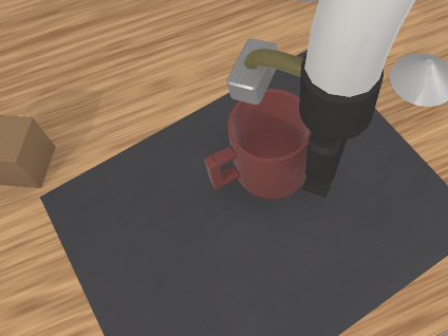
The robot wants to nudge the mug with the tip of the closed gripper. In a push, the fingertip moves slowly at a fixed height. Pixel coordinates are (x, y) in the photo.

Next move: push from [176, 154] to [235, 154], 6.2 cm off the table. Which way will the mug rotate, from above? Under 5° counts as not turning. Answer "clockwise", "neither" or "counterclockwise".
counterclockwise
